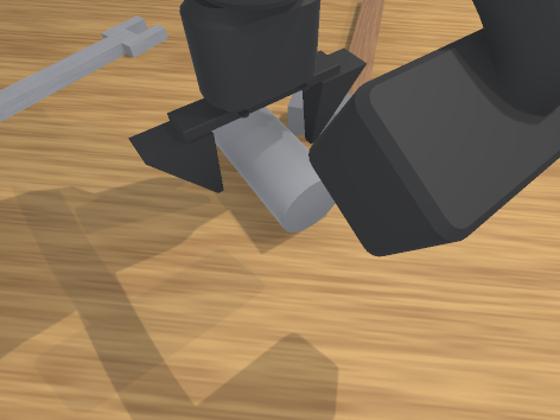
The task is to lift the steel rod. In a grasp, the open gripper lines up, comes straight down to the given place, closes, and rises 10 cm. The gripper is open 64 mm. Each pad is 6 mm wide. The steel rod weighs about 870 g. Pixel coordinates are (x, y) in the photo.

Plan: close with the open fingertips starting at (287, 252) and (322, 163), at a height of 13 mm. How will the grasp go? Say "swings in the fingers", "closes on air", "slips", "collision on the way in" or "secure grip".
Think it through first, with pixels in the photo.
Way in: clear.
The fingers overlap it by 26 mm from their tips.
They meet a corner or a slope.
That's too steep for friction to hold.
Answer: slips
